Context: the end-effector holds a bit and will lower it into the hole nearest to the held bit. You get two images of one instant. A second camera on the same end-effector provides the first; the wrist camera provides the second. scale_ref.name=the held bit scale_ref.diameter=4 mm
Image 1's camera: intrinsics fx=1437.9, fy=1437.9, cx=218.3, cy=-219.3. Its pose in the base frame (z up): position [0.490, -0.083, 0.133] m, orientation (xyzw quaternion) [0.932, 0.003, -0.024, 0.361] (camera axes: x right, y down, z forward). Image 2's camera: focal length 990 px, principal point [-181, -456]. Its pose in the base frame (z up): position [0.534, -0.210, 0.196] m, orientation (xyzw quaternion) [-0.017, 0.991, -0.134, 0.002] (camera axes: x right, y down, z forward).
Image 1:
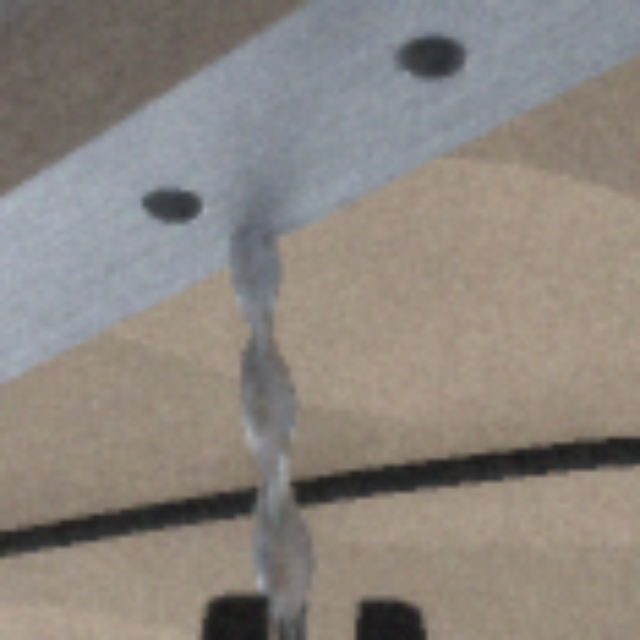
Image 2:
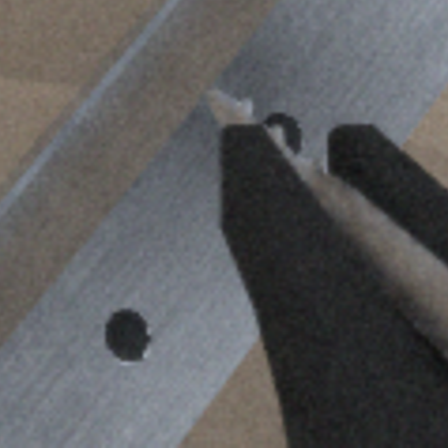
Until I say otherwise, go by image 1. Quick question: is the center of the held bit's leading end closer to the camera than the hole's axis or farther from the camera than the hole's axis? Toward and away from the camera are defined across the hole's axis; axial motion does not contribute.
Farther
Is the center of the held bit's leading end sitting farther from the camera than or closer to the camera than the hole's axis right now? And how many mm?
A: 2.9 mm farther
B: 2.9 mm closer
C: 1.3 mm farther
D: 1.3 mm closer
A
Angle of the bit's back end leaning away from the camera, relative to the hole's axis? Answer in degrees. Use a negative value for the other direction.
1
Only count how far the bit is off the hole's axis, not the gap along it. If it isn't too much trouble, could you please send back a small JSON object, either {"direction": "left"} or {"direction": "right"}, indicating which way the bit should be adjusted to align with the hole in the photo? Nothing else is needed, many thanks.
{"direction": "left"}
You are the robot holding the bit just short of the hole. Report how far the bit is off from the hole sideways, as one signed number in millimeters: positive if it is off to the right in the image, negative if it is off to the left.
+6.2 mm
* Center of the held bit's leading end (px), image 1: [253, 236]
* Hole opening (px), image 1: [172, 206]
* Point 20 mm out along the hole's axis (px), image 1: [150, 485]
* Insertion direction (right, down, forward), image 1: [0.05, -0.67, 0.74]
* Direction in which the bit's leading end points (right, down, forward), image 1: [-0.07, -0.68, 0.73]
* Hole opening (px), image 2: [281, 137]
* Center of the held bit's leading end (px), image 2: [225, 103]
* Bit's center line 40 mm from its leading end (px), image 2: [382, 249]
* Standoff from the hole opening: 0.4 mm
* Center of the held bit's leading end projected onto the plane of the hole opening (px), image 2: [223, 102]
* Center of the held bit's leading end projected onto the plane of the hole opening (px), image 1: [253, 232]
